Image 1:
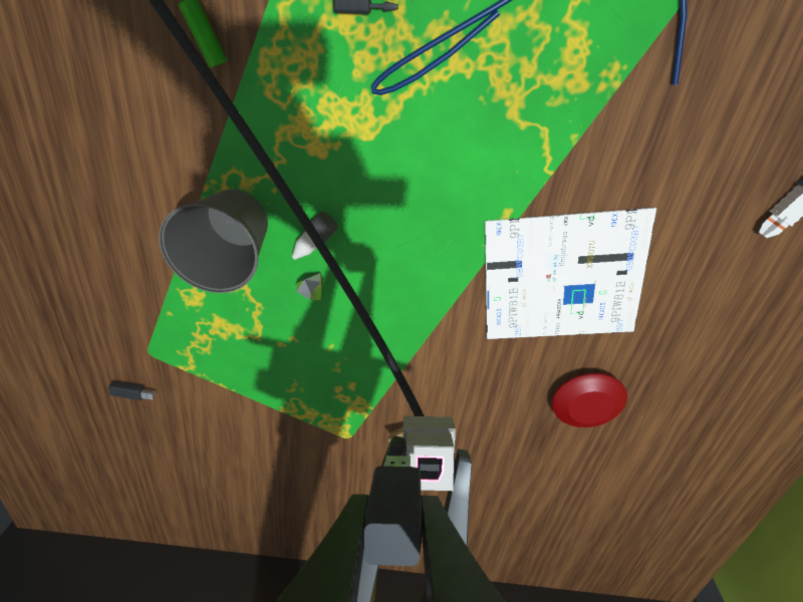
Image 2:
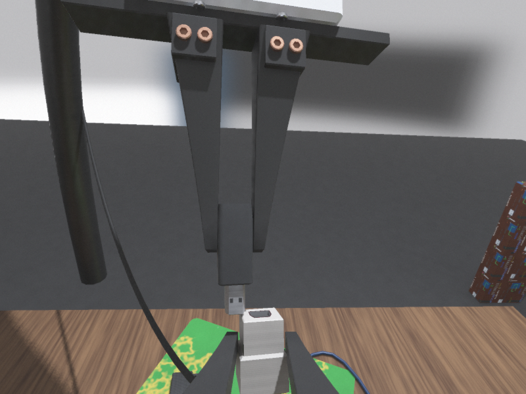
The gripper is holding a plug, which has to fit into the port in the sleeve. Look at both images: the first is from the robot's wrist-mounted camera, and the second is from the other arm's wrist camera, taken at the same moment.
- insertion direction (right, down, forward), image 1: [0.03, -0.07, 1.00]
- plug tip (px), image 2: [235, 311]
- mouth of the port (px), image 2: [260, 314]
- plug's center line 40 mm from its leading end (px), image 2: [234, 214]
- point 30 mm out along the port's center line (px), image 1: [433, 515]
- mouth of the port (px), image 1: [429, 468]
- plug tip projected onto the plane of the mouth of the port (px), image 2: [235, 315]
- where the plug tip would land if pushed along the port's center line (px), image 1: [398, 464]
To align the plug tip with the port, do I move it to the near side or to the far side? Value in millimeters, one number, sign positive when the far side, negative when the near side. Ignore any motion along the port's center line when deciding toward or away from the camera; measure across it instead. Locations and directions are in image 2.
0.4
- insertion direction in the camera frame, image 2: [0.01, 1.00, -0.05]
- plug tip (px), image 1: [398, 466]
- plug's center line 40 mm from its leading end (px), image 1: [392, 534]
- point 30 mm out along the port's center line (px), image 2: [259, 241]
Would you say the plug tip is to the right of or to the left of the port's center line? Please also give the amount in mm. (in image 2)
left, 10.4 mm
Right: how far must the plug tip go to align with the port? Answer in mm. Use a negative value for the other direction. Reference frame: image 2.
10.4
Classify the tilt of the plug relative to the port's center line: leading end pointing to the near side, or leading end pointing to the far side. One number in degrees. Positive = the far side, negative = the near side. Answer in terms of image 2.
0
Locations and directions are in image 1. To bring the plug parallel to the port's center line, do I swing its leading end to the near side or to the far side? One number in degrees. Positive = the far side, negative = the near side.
0
